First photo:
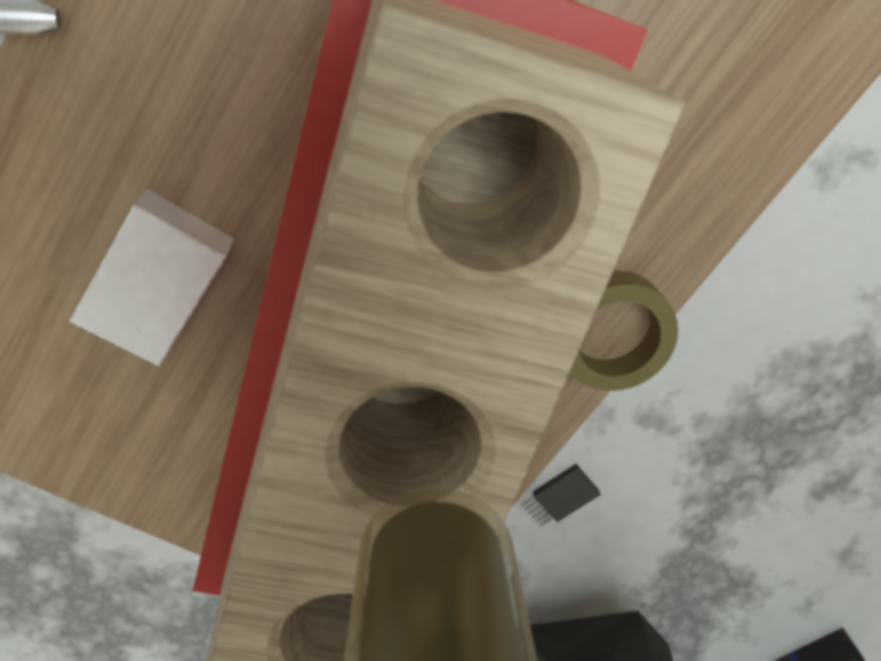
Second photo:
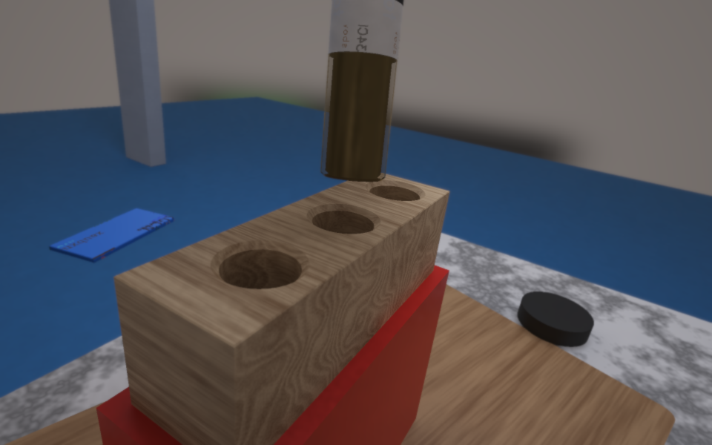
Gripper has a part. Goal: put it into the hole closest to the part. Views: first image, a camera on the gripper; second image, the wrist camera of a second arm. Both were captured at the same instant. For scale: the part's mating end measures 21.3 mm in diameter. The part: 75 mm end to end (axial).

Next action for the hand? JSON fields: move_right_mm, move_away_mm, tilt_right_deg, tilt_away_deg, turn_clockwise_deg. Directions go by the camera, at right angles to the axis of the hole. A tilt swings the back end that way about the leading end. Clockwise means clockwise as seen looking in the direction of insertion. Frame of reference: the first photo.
{"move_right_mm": -2.2, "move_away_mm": -4.9, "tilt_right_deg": 3, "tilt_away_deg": 10, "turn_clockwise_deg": 0}
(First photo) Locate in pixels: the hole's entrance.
[411, 455]
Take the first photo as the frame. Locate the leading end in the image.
[436, 554]
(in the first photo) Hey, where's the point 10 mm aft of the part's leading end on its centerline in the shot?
[437, 597]
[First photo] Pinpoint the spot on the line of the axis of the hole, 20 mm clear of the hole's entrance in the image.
[419, 544]
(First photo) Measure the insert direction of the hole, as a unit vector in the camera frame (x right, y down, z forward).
[-0.08, -0.45, 0.89]
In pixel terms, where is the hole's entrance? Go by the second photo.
[343, 217]
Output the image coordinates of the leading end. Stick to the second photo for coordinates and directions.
[352, 177]
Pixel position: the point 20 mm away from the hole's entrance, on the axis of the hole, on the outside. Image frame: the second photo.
[349, 163]
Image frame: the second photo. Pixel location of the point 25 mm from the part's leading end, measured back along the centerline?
[359, 98]
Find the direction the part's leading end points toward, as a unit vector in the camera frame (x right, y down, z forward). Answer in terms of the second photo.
[-0.08, 0.97, 0.21]
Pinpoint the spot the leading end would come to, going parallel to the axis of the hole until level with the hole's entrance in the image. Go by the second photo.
[347, 223]
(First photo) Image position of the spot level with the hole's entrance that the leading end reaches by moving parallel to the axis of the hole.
[427, 479]
